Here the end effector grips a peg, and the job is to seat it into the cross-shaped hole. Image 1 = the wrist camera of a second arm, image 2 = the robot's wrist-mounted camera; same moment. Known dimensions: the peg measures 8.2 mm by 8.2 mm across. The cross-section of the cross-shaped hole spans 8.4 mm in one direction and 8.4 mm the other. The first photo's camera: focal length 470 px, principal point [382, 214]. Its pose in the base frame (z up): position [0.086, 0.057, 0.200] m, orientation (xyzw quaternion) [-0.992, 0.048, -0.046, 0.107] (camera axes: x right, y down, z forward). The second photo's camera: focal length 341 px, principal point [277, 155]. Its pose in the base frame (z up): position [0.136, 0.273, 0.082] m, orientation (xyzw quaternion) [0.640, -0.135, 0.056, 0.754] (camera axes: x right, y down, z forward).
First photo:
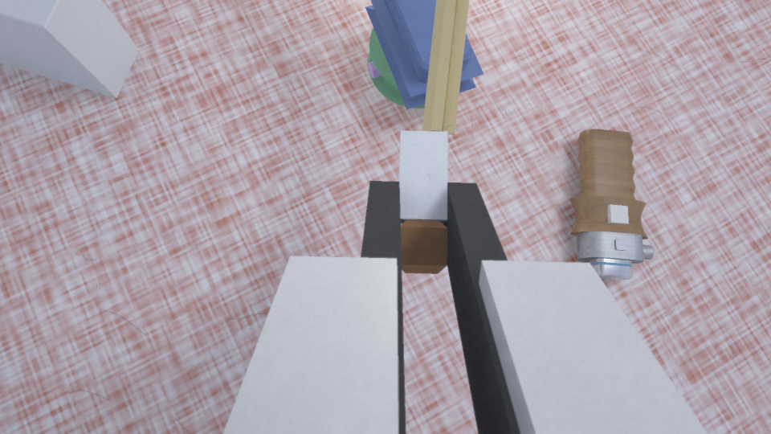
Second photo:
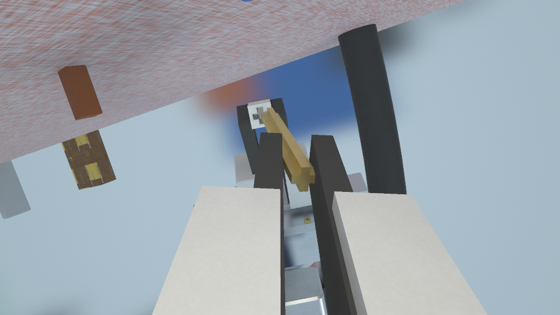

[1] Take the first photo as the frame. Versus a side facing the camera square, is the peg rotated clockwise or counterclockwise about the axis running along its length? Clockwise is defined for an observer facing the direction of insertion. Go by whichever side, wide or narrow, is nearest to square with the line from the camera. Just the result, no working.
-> clockwise
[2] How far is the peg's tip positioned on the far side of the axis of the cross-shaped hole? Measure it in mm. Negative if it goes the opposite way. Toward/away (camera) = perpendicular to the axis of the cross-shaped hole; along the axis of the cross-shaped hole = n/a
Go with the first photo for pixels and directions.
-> 0
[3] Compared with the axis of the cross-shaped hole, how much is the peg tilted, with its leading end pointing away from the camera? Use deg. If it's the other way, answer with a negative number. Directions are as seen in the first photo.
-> +9
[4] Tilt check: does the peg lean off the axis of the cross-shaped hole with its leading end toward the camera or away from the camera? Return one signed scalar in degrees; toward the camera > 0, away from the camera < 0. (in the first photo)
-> -9
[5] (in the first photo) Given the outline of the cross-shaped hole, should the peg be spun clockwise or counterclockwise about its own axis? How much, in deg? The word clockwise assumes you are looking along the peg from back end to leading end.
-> 13° counterclockwise
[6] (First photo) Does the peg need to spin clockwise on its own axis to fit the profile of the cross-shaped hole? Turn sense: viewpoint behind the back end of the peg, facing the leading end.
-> no
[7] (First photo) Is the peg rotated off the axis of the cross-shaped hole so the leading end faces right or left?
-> left
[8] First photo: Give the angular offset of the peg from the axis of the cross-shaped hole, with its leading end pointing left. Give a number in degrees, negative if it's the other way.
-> +6
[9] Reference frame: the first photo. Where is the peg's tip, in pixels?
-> [438, 132]
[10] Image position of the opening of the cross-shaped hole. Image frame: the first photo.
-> [422, 137]
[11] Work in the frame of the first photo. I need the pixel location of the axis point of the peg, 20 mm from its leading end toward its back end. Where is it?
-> [446, 55]
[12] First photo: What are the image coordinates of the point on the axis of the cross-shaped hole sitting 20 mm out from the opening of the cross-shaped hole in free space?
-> [423, 65]
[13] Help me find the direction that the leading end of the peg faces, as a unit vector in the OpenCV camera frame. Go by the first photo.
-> [-0.11, 0.99, 0.04]
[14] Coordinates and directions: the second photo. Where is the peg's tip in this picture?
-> [269, 115]
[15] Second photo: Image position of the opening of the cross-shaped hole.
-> [261, 115]
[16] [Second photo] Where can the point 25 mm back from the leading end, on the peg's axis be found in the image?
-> [277, 130]
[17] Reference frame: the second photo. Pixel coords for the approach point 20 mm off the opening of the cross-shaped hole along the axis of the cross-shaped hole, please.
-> [261, 120]
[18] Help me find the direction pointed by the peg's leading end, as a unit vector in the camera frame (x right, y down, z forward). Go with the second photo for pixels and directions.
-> [-0.17, -0.37, 0.91]
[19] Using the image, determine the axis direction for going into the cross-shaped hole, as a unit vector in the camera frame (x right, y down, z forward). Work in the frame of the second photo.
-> [-0.05, -0.23, 0.97]
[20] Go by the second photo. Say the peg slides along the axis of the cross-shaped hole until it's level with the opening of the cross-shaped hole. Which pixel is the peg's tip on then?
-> [269, 115]
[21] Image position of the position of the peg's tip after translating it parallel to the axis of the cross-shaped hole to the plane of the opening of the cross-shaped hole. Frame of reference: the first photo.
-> [438, 137]
